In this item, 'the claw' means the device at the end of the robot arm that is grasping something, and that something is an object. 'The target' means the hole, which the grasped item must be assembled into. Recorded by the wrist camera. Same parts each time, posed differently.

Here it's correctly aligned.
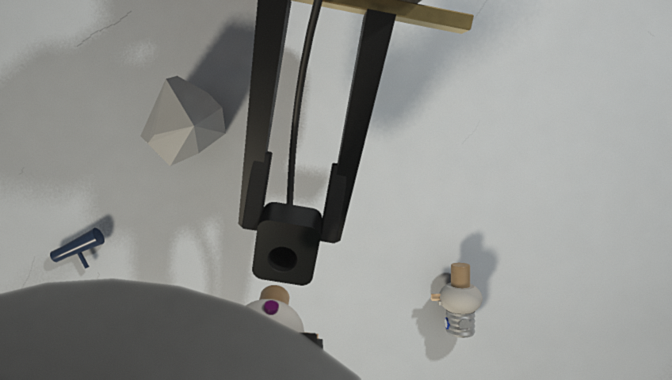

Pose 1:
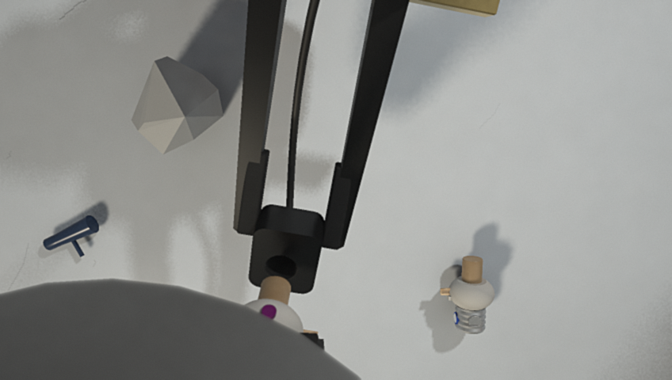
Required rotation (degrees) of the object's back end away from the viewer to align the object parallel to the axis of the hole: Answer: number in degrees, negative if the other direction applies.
-7.1
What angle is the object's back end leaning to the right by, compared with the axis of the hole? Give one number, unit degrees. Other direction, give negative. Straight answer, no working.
-0.1
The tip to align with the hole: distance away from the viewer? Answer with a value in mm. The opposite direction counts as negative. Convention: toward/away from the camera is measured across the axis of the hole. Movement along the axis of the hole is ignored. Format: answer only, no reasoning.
1
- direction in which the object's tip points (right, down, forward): [0.07, -0.62, 0.78]
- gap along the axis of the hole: 11 mm

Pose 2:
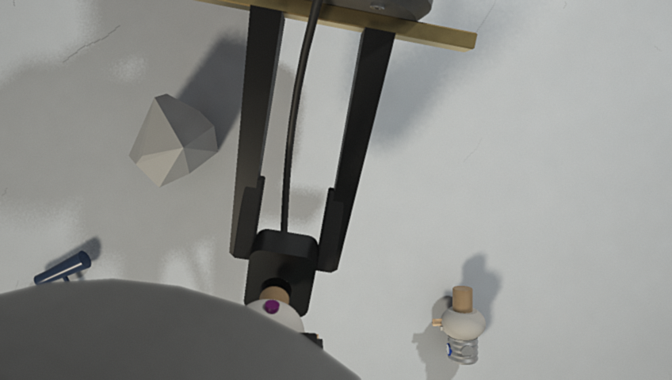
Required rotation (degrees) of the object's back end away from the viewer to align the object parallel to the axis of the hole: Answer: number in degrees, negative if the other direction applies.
1.6
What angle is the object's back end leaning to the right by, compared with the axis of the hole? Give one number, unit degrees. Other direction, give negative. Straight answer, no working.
0.4
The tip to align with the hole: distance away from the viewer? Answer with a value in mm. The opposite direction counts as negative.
4
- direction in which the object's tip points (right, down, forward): [0.00, -0.40, 0.92]
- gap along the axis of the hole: 9 mm

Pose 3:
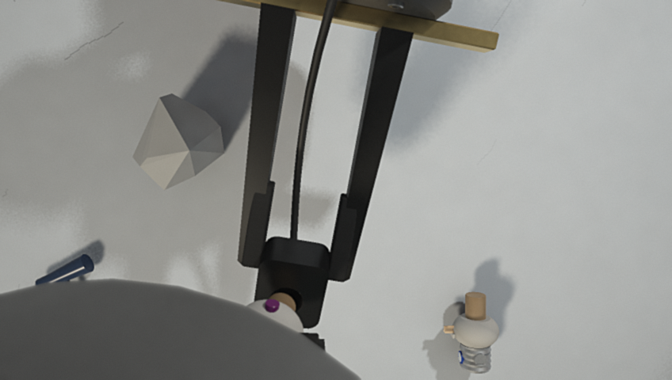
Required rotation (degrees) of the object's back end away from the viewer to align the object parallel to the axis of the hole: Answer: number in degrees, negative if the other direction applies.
7.9
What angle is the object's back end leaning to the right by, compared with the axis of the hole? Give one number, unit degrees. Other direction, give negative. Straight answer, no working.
-8.3
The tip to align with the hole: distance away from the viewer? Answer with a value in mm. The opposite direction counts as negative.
0
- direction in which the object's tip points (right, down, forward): [0.13, -0.28, 0.95]
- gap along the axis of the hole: 2 mm
